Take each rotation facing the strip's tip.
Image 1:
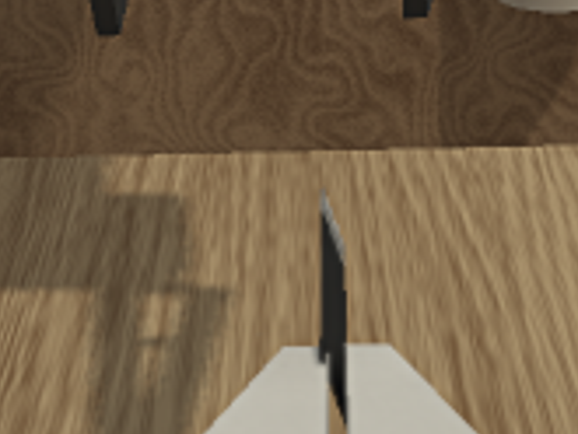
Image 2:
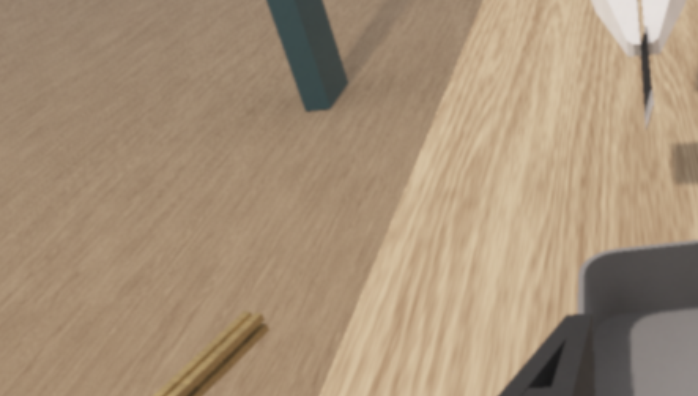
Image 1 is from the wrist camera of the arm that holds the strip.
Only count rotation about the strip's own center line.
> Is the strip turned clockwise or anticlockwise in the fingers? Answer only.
clockwise
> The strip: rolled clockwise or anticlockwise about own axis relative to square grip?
clockwise
